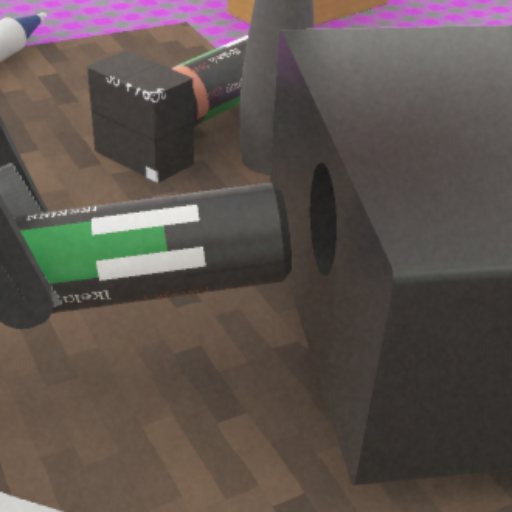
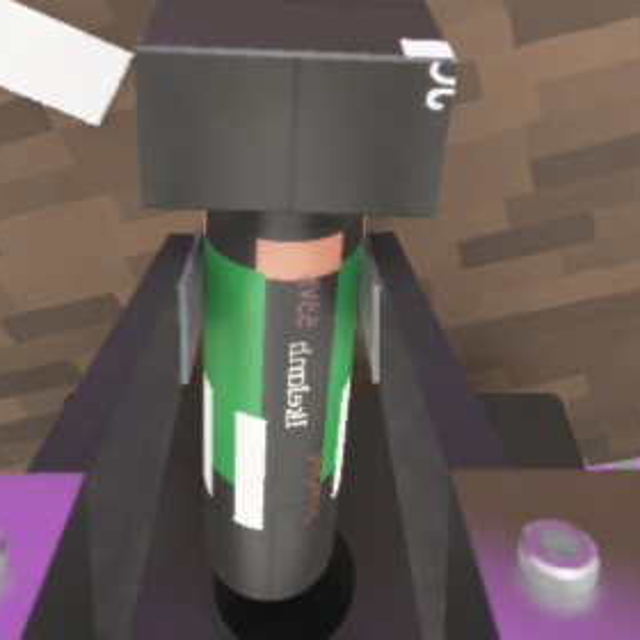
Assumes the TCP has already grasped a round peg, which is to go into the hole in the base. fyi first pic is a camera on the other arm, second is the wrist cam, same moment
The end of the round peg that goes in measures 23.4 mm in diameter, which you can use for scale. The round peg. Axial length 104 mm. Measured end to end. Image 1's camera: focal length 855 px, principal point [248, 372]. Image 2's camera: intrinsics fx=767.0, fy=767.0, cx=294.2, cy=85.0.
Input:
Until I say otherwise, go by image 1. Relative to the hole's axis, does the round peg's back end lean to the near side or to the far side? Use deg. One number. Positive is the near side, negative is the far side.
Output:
-5.4
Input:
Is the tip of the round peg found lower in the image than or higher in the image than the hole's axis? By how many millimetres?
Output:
lower, 2.3 mm
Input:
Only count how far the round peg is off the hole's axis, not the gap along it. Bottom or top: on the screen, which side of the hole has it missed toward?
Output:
bottom
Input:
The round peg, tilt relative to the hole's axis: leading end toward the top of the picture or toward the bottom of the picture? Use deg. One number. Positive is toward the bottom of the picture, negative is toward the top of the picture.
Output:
-4.5
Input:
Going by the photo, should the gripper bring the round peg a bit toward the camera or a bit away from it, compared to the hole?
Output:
A bit away from the camera, 1.9 mm.
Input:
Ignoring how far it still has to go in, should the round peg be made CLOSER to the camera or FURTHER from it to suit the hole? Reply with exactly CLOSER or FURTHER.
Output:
FURTHER
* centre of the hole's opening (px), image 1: [322, 219]
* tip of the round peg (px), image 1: [285, 231]
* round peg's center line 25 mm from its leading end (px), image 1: [180, 245]
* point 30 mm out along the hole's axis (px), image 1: [197, 226]
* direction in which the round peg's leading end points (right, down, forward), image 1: [0.99, -0.14, 0.03]
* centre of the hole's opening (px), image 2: [284, 573]
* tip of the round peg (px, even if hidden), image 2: [268, 541]
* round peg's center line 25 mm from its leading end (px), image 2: [273, 444]
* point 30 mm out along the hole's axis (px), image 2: [284, 481]
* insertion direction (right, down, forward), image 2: [-0.01, 0.85, 0.52]
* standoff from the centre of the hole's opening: 9.6 mm
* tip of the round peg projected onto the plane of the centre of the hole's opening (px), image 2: [269, 569]
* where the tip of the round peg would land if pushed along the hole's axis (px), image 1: [324, 229]
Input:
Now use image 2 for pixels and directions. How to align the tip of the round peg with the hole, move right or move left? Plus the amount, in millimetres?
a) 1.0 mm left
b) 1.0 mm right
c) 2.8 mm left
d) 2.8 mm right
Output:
d
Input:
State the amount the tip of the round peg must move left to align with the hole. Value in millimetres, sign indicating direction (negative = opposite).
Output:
-2.8
